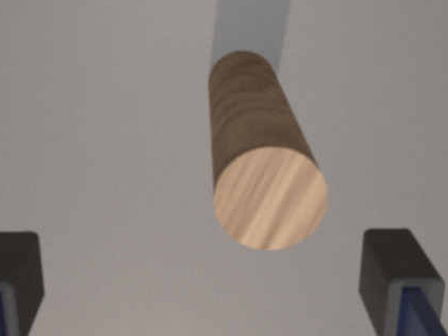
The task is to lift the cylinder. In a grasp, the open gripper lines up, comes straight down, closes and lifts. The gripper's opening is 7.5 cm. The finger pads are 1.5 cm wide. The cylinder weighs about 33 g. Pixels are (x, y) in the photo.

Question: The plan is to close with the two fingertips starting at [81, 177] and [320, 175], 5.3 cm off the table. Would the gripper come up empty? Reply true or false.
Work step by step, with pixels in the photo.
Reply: Way in: clear.
The fingers overlap it by 4.6 cm from their tips.
They only catch its edge, so the first finger pushes it aside.
Answer: true
